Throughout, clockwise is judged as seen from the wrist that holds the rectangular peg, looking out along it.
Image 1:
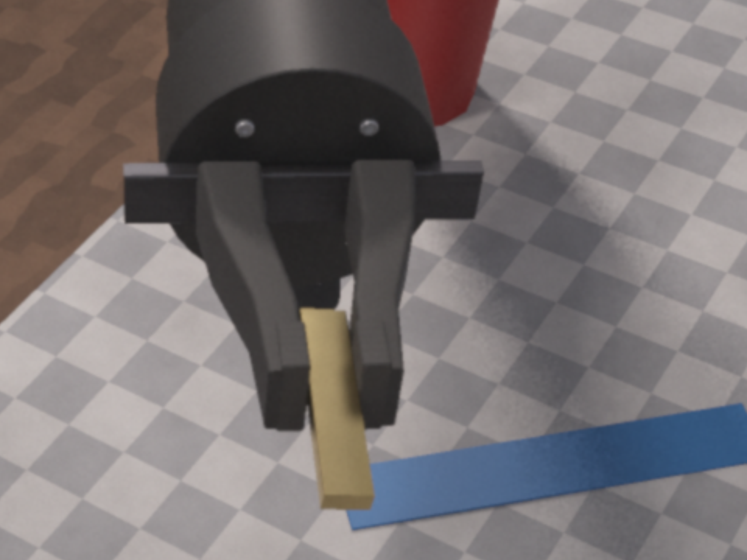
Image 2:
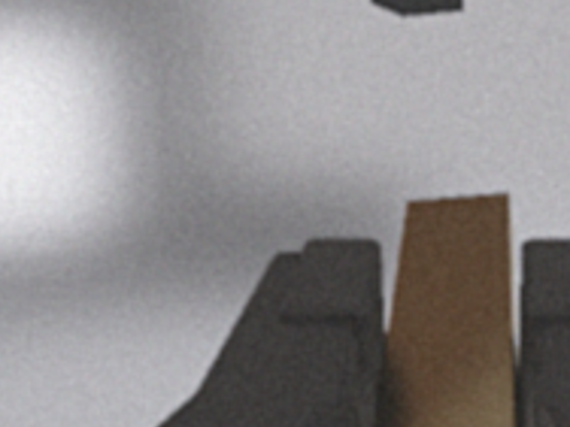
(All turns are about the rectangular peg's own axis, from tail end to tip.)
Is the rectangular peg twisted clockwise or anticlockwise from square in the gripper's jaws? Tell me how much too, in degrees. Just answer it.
5 degrees anticlockwise
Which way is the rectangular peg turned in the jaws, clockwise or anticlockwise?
anticlockwise
